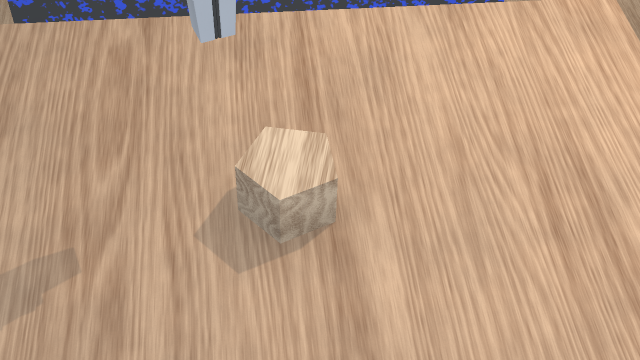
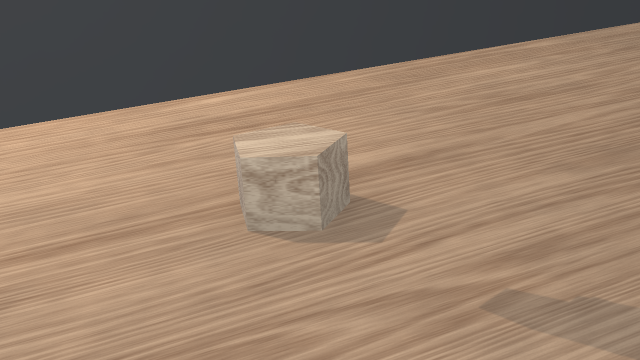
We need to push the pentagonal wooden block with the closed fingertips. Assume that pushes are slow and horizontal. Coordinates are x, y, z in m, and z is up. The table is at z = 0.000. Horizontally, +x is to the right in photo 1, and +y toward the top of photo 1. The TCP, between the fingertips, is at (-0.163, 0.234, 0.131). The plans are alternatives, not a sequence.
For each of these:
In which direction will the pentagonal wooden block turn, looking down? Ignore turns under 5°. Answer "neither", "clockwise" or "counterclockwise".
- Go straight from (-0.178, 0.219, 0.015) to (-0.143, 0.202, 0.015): counterclockwise
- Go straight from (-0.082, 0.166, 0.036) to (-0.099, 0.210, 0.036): counterclockwise
